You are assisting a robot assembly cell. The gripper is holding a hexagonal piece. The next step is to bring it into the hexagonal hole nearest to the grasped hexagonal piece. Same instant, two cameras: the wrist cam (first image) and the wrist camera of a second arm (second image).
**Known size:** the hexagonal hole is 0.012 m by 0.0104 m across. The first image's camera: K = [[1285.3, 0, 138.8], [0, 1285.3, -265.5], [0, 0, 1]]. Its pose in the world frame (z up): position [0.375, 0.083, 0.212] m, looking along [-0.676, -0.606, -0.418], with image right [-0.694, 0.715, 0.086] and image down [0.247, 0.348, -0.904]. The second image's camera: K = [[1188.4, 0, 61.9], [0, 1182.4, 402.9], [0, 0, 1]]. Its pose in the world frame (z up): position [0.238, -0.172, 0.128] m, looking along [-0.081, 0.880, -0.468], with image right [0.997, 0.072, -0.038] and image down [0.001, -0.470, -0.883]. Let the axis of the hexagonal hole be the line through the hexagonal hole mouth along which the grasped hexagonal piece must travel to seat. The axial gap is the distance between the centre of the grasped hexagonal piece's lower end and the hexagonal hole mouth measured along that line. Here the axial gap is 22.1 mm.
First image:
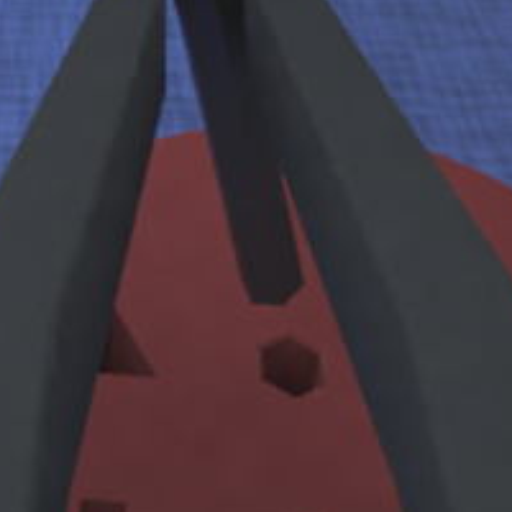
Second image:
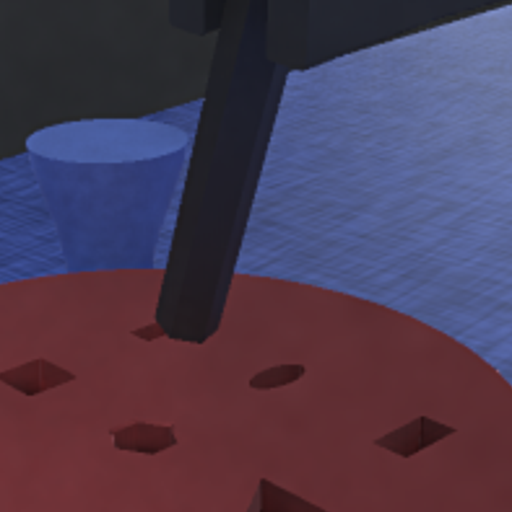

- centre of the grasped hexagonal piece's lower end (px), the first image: (272, 283)
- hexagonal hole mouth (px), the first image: (292, 365)
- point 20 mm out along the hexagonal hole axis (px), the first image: (309, 279)
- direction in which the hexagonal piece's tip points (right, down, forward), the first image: [0.21, 0.90, 0.38]
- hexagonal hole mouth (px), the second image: (144, 435)
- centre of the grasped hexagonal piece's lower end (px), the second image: (186, 324)
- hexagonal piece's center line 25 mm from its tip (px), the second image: (218, 193)
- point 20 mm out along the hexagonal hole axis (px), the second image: (144, 330)
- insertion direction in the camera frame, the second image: [0.04, 0.88, 0.47]
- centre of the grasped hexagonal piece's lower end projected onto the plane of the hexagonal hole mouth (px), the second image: (184, 442)
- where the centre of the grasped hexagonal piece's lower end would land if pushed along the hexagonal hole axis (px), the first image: (255, 378)
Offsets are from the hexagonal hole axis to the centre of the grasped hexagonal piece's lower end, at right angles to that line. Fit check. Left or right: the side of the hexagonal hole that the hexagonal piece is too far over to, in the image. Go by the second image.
Right
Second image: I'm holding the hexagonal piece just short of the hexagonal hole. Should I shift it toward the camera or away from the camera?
I should shift it away from the camera.
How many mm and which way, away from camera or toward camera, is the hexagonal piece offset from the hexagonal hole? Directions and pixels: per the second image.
2.5 mm toward the camera.
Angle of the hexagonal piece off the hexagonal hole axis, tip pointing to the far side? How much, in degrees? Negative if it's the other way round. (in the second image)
13.7
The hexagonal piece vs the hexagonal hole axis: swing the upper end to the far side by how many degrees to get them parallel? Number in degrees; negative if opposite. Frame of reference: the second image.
13.7
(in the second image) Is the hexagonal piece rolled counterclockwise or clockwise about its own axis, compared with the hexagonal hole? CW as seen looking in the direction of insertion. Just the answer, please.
counterclockwise
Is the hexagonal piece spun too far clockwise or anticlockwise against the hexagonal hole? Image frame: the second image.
anticlockwise
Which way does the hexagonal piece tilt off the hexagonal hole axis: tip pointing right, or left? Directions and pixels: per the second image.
left
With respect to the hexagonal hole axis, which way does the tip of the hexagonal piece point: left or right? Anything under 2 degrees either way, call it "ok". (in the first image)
right
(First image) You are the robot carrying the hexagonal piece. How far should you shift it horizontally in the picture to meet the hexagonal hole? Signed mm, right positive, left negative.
+5.6 mm
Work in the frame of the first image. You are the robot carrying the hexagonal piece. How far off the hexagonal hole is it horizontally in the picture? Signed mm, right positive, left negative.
-5.6 mm
